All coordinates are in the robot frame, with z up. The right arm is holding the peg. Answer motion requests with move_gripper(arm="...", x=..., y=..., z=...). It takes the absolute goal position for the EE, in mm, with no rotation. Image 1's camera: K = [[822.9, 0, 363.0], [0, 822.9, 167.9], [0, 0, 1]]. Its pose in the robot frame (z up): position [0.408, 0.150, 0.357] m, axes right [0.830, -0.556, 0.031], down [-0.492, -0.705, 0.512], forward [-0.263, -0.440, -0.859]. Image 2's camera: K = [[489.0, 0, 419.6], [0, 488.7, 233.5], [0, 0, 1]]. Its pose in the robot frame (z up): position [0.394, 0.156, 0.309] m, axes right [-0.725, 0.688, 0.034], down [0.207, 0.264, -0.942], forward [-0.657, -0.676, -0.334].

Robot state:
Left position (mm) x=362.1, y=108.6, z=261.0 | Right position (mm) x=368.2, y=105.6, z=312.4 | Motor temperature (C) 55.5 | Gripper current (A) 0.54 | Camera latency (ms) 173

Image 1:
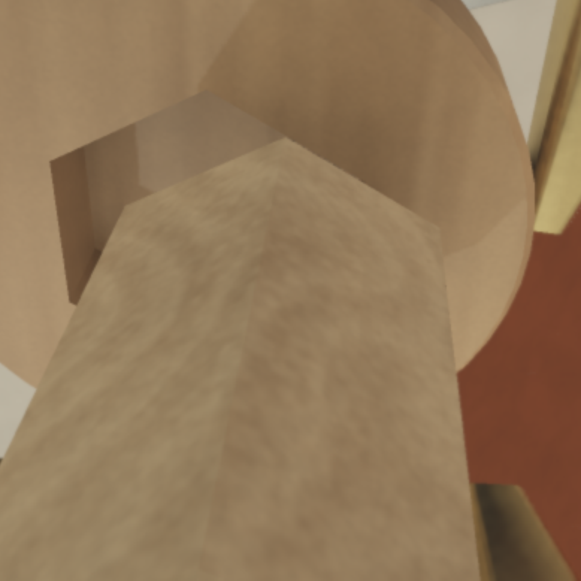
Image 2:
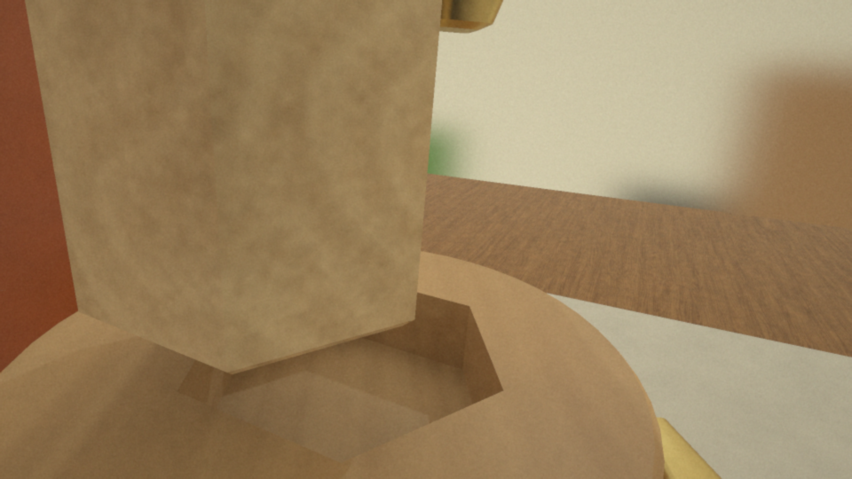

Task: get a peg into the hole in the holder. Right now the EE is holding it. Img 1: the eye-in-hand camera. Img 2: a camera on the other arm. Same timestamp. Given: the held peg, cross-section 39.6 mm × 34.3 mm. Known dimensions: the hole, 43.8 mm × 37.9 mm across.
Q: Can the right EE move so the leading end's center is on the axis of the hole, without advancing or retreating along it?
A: move_gripper(arm="right", x=359.0, y=109.8, z=312.0)
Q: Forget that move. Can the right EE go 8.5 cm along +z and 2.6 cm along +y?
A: move_gripper(arm="right", x=368.2, y=131.6, z=397.4)
